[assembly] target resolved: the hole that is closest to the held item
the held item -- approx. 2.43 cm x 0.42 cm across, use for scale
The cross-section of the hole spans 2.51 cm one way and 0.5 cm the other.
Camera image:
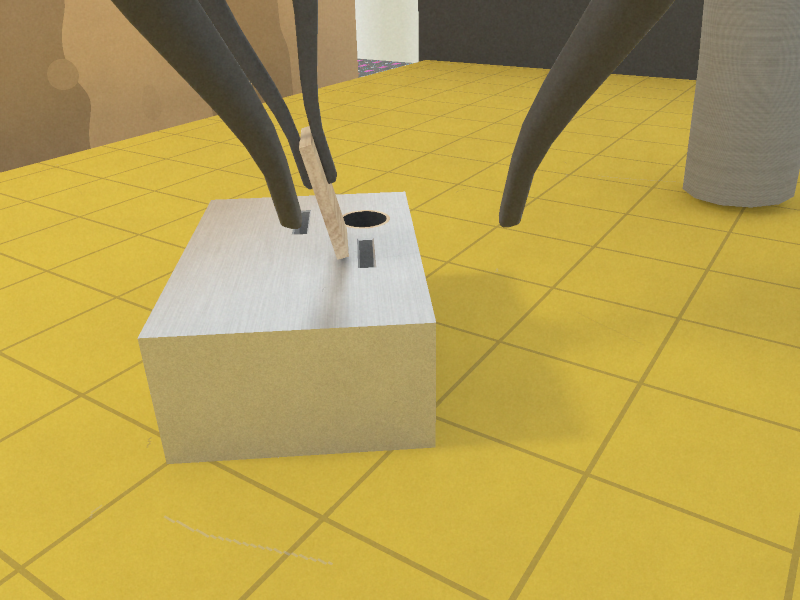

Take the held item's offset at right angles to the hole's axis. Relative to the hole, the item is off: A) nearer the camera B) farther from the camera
B
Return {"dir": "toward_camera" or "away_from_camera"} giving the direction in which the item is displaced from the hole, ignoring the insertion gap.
{"dir": "away_from_camera"}
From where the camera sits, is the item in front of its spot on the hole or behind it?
behind
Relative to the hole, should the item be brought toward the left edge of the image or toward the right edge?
It should be brought toward the right edge.
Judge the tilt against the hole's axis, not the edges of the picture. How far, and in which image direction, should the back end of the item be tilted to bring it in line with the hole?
13.7° to the right
